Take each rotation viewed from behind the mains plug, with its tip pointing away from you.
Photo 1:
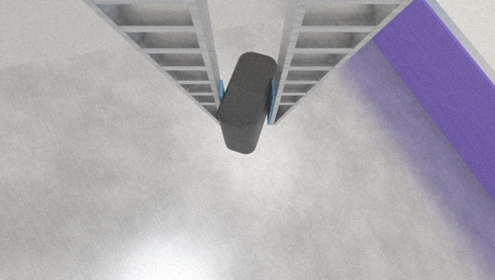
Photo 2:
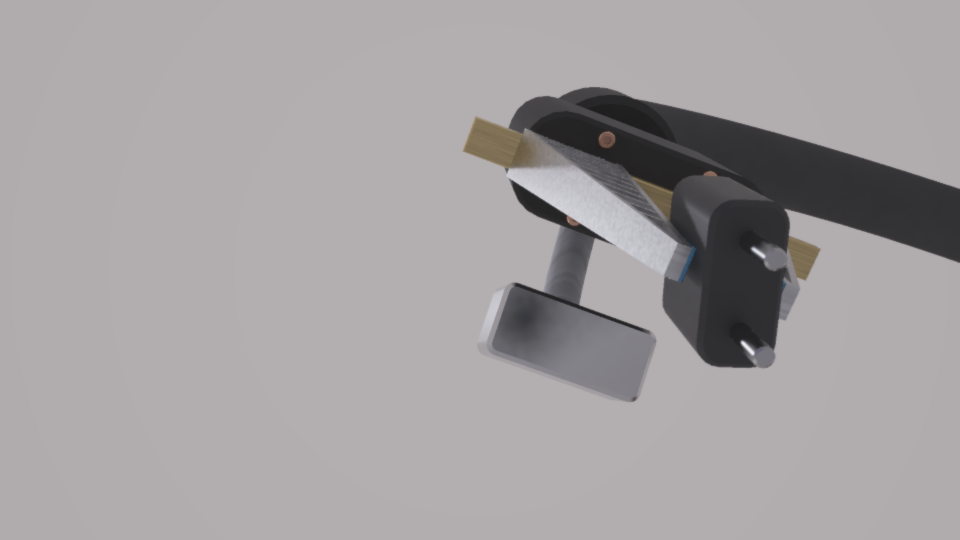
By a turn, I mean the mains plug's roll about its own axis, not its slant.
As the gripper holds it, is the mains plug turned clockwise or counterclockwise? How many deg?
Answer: 18 degrees clockwise
